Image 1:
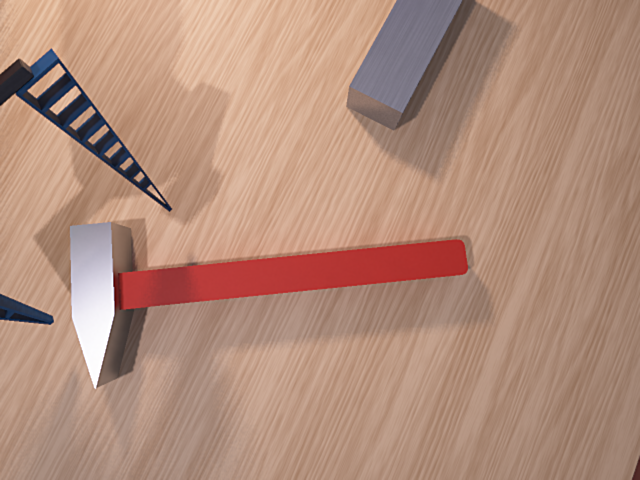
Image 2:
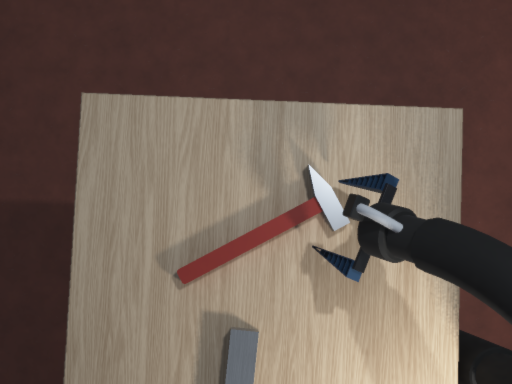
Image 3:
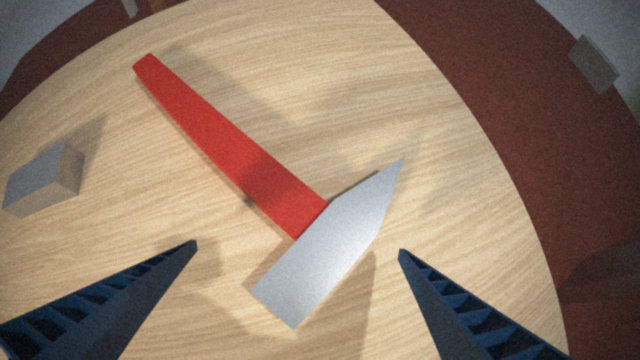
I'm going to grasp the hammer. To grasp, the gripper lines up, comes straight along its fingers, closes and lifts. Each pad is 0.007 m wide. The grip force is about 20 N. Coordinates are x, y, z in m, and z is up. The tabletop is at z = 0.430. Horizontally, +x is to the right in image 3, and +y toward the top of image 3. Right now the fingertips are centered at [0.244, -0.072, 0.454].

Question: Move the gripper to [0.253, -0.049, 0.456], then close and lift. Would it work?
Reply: No.
